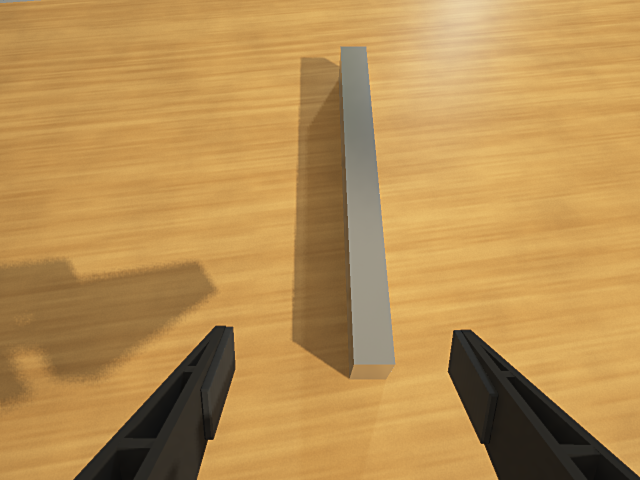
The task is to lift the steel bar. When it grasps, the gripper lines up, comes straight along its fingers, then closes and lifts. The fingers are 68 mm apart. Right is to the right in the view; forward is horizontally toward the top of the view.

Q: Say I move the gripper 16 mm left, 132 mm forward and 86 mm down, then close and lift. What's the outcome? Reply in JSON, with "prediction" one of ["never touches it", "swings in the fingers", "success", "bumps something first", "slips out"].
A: {"prediction": "bumps something first"}

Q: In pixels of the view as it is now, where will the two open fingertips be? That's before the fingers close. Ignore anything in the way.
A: [252, 186] and [356, 188]
